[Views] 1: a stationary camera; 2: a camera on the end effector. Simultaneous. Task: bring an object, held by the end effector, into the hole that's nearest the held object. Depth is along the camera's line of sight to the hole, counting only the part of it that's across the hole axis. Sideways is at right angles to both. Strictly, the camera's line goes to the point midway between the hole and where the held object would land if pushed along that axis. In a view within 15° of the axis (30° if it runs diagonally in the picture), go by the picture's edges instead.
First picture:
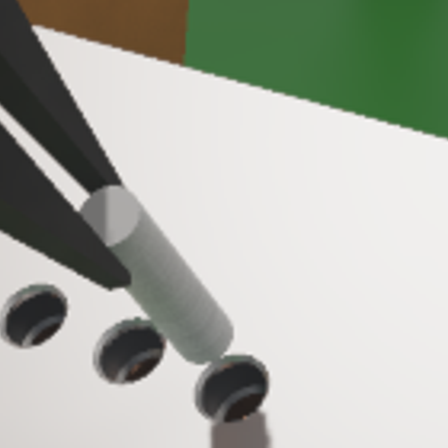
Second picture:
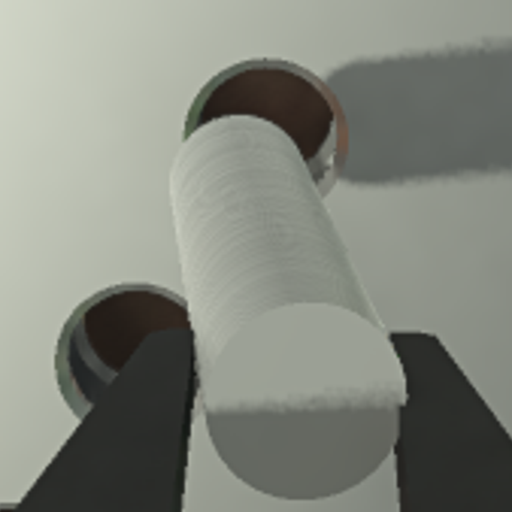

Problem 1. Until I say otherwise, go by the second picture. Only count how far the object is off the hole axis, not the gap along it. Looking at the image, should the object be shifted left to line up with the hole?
No

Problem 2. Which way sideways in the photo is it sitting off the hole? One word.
left

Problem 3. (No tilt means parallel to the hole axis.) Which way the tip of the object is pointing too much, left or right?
It points too much to the left.
